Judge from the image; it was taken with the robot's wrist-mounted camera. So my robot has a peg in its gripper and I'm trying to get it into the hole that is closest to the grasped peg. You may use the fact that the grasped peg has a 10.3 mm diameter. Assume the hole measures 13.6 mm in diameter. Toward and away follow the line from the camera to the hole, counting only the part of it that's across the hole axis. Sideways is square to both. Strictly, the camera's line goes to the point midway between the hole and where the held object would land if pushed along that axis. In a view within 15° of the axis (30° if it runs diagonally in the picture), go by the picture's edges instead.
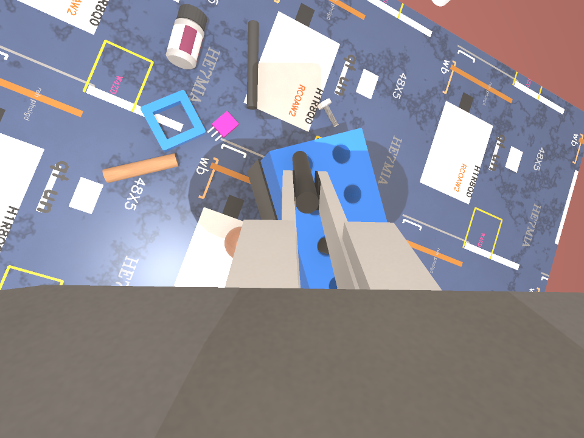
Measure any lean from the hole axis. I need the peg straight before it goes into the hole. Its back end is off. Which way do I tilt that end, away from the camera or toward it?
Away from the camera.
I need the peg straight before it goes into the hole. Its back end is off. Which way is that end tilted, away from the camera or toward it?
Toward the camera.
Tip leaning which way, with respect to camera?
Away from the camera.
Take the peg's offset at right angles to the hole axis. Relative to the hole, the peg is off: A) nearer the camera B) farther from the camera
A
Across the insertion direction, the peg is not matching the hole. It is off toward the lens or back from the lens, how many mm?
Toward the lens, 1.8 mm.
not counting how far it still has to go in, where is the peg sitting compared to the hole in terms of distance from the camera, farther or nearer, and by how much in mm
nearer, 1.8 mm
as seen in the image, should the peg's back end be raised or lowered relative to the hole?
it should be raised.
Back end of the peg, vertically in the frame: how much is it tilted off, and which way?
13.5°, down
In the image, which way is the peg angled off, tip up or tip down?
Tip up
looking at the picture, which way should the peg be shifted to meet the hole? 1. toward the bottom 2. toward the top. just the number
1
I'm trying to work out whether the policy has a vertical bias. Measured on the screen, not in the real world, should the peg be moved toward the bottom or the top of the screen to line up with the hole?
Bottom
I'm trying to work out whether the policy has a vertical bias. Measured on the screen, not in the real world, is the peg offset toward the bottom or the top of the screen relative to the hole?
Top
